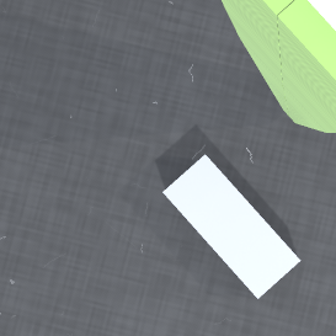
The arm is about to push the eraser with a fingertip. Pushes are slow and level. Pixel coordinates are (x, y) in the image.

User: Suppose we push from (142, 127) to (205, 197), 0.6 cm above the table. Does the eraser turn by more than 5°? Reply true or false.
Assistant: false
